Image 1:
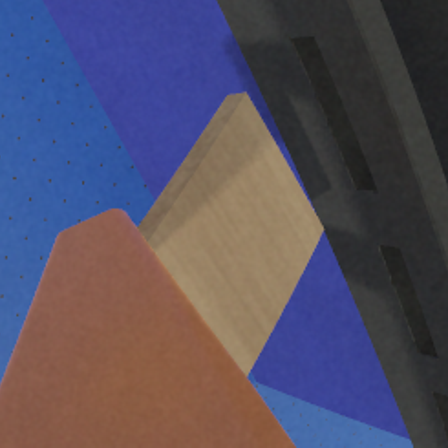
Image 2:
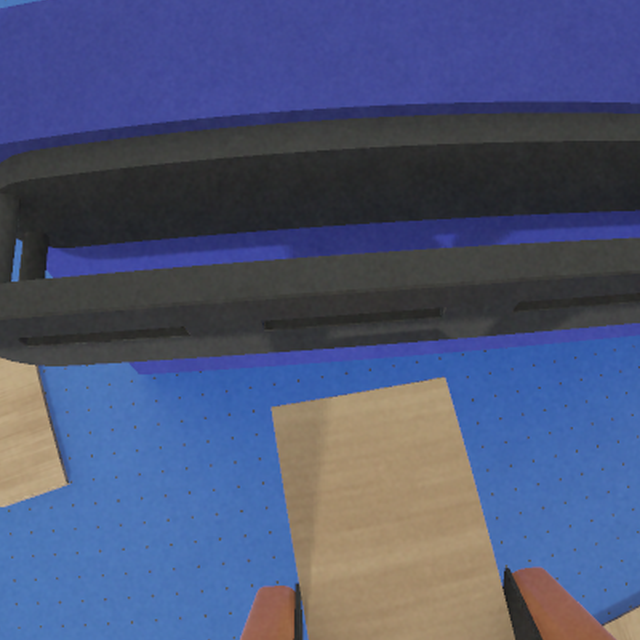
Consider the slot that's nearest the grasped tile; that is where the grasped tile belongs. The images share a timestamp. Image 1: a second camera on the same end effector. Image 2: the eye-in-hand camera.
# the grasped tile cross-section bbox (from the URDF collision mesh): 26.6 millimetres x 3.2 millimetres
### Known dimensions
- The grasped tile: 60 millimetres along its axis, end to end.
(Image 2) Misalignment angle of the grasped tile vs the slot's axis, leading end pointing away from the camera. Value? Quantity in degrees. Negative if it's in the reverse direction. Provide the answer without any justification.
11
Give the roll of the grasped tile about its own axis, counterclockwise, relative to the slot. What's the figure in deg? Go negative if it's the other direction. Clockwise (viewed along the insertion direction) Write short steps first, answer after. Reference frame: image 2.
Across its leading end, its midline runs from (271, 410) to (443, 380)
Matched to the slot, that would run from (271, 410) to (443, 380)
So it's rolled about 0°
Answer: 0
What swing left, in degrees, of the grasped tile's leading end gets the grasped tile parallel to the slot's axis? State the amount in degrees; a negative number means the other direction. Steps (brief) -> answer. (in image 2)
Leading end at (358, 396)
30 mm back along its center line: (401, 590)
If it were straight, that would be at (376, 595)
The difference has a component of 24.6 px right
At about 7.2 px/mm, that's 24.6 / 7.2 = 3.4 mm
Its back end leans asin(3.4 / 30) = 7° that way, so its leading end points left
Answer: -7
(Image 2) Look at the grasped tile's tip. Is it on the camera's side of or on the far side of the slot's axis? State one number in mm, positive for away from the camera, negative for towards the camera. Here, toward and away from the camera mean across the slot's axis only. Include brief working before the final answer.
Image 2: leading end at (358, 396), slot at (354, 319)
Image 1: leading end at (279, 164), slot at (336, 118)
Let g be the gap along the axis, d the offset away from image 2's camera, and s the offset to the right in image 2
s ≈ -0.4 mm
In image 2 it looks 11.6 mm out along the axis: 0.94 g + 0.35 d = 11.6
In image 1 it looks -1.6 mm across the axis (right is positive): -0.54 d + 0.84 s = -1.6
Solving: g = 11.5 mm, d = 2.3 mm
Answer: 2.3
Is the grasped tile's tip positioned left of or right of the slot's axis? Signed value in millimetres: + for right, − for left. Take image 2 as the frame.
-0.4
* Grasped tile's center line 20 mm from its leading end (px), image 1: (216, 274)
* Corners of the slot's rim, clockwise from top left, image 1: (290, 38), (313, 37), (377, 191), (355, 189)
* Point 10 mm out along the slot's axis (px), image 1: (298, 161)
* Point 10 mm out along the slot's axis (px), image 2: (360, 382)
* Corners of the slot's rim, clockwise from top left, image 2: (263, 321), (445, 308), (440, 317), (265, 330)
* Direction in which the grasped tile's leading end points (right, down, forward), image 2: [-0.16, -0.82, 0.54]
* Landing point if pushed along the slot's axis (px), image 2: (352, 325)
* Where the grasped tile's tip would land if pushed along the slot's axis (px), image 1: (323, 116)
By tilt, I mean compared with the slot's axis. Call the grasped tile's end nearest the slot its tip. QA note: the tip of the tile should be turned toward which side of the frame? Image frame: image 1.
Right
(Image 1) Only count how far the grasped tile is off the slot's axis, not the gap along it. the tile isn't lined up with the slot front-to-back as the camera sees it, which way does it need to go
forward, toward the camera
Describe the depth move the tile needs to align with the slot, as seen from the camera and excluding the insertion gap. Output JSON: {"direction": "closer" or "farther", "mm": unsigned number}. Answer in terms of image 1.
{"direction": "closer", "mm": 1.8}
